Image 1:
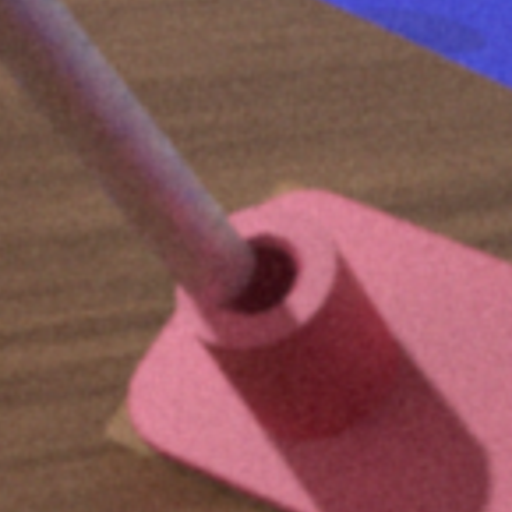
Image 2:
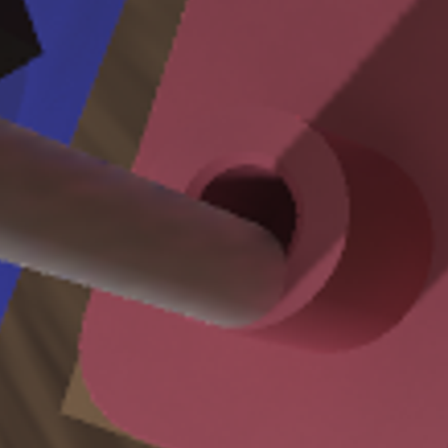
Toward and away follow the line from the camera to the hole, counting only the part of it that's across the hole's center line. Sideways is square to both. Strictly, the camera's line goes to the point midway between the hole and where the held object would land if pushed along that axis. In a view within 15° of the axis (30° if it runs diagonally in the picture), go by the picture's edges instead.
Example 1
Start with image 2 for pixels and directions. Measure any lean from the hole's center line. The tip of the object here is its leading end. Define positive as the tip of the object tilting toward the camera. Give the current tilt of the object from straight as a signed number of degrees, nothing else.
-3
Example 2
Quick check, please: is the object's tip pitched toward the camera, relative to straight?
No
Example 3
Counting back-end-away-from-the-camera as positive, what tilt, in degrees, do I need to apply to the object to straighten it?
3 degrees
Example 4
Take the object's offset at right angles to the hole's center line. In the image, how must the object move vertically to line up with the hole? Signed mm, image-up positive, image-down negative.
+4.2 mm
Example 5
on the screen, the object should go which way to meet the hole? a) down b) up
b
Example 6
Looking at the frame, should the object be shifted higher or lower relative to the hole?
Higher
